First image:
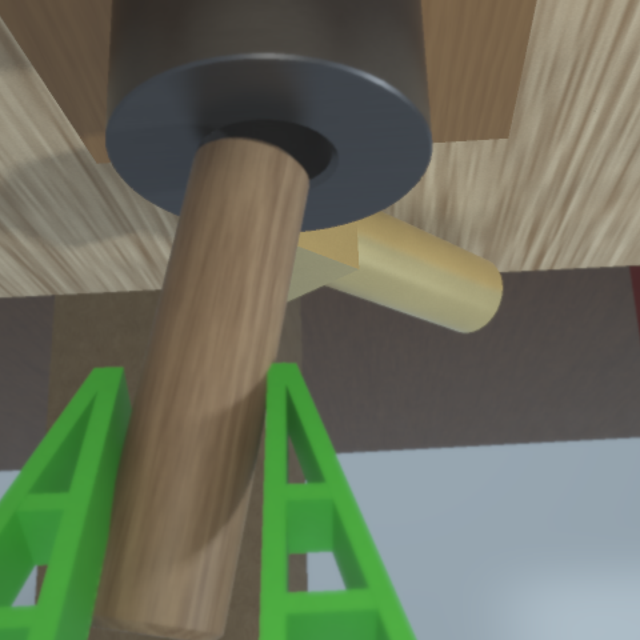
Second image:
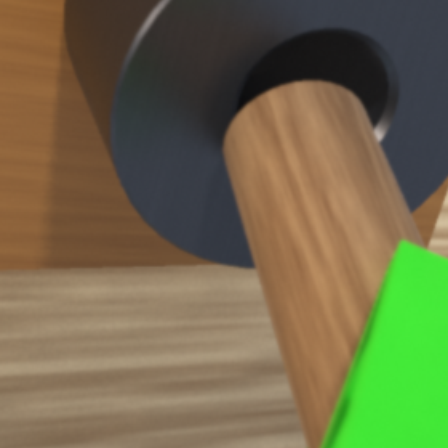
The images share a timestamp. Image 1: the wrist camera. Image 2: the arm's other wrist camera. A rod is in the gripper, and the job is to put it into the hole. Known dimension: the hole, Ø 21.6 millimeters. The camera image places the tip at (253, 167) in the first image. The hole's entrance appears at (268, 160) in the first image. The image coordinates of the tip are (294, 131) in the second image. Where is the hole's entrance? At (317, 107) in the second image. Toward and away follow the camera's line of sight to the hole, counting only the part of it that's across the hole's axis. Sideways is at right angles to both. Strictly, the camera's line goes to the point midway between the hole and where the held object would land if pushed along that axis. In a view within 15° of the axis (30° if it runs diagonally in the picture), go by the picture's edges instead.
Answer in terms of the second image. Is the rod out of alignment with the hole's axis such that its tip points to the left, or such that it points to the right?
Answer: right

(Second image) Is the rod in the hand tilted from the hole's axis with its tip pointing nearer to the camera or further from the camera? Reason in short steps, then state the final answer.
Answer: Tip at (294, 131)
30 mm back along its center line: (357, 305)
If it were straight, that would be at (385, 265)
The difference has a component of 18.9 px further from the camera
At about 6.39 px/mm, that's 18.9 / 6.39 = 3.0 mm
Its rear end leans asin(3.0 / 30) = 6° that way, so its tip points nearer to the camera
Final answer: nearer
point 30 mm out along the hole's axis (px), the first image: (270, 328)
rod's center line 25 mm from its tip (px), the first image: (222, 306)
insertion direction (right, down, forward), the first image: [-0.05, -0.95, 0.29]
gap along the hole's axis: 3.5 mm
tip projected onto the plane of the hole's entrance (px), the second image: (285, 118)
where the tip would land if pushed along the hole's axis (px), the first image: (253, 148)

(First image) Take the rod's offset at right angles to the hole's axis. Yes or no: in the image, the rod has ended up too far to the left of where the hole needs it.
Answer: Yes

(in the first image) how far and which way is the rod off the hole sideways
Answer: 2.4 mm left
